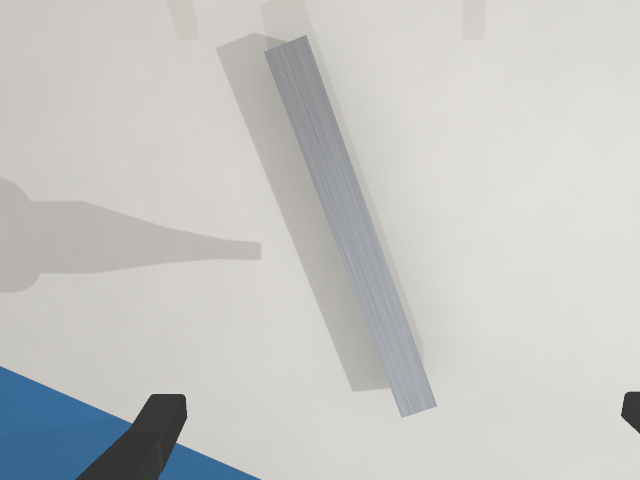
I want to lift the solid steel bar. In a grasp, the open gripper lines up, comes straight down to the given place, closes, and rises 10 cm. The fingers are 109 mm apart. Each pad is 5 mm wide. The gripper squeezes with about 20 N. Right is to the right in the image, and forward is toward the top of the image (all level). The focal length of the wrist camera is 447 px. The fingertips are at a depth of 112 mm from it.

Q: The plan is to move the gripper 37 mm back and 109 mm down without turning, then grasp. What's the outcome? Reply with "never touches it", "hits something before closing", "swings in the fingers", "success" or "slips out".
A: swings in the fingers
